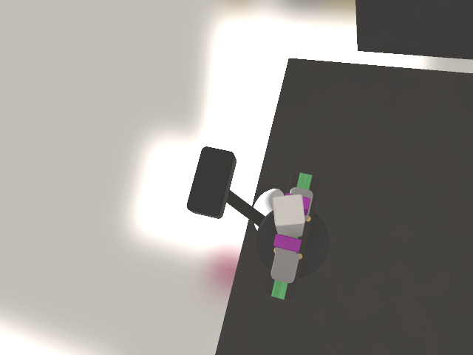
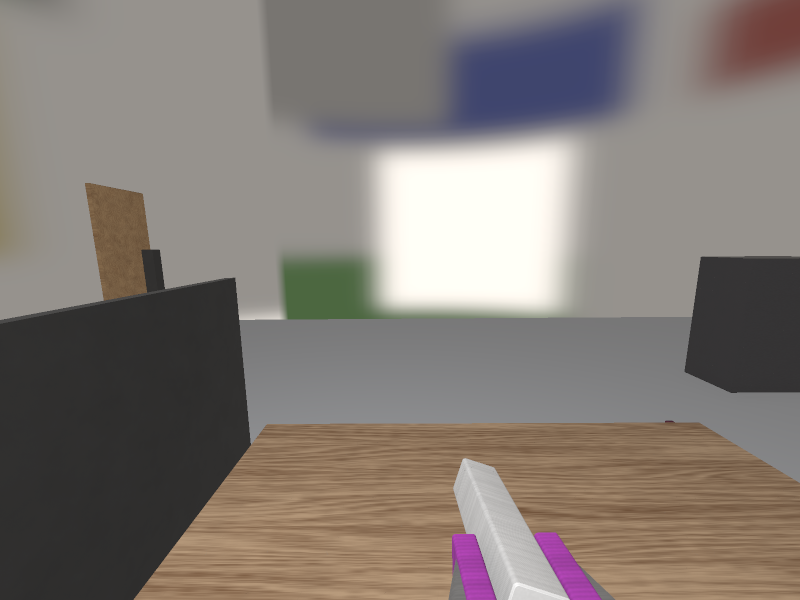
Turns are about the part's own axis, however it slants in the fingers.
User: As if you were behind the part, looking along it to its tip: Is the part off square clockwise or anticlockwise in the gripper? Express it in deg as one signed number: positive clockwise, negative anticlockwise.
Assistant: +19

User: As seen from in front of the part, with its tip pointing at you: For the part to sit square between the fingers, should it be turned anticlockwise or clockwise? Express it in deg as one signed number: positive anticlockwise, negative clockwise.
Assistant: -19
